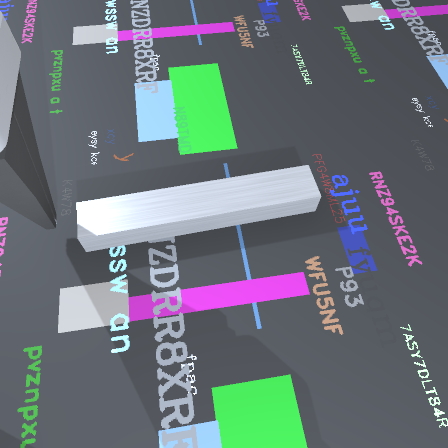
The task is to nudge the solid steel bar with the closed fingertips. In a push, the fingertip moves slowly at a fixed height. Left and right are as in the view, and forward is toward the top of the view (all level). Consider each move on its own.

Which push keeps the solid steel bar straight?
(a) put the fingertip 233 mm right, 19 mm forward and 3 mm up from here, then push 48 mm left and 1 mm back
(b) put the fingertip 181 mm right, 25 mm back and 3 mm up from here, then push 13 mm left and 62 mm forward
(a)

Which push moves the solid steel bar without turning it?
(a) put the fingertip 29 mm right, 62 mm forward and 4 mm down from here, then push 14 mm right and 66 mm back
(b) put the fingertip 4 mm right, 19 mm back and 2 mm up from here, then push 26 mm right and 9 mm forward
(b)

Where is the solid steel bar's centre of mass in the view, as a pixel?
(200, 207)

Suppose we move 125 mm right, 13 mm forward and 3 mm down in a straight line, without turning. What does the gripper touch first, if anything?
The solid steel bar

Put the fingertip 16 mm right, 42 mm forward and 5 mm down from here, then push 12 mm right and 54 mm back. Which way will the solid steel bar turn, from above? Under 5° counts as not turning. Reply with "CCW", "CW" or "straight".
CCW

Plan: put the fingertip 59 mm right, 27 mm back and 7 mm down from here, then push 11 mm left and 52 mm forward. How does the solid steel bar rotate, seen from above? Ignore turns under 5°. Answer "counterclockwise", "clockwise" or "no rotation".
clockwise

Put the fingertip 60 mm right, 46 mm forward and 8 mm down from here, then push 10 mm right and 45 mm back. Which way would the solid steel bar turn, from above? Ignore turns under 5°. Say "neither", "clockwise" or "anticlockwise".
anticlockwise

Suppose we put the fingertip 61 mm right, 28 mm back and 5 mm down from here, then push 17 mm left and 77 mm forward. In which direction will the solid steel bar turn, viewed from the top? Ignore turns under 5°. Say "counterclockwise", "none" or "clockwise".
clockwise

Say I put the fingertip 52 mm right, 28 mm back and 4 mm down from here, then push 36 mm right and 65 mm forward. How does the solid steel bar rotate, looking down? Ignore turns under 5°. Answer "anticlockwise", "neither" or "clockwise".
clockwise

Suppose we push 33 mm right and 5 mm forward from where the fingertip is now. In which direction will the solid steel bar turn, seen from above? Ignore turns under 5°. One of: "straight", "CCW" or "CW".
straight
